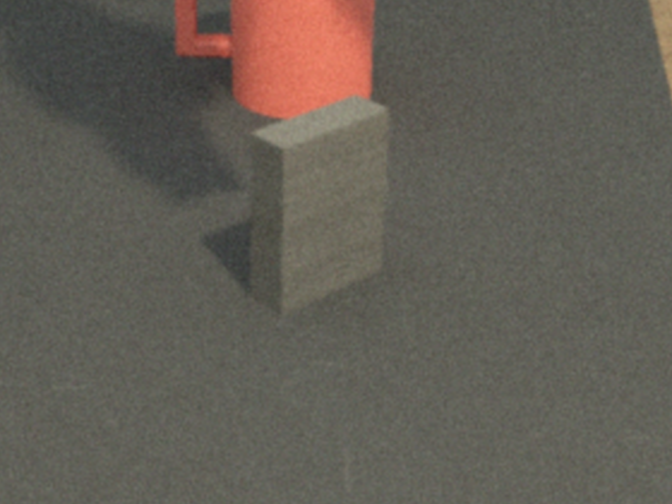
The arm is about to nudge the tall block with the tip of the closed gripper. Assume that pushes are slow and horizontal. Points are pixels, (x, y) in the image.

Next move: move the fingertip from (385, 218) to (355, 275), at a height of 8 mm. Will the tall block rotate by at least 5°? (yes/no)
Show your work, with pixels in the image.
In the image, it goes mostly down.
The center of mass is at (319, 204). Projected to the push's height, it's at (317, 267).
The push's line passes right of the center of mass.
Pushing down, right of the center of mass, turns it clockwise.
Answer: yes
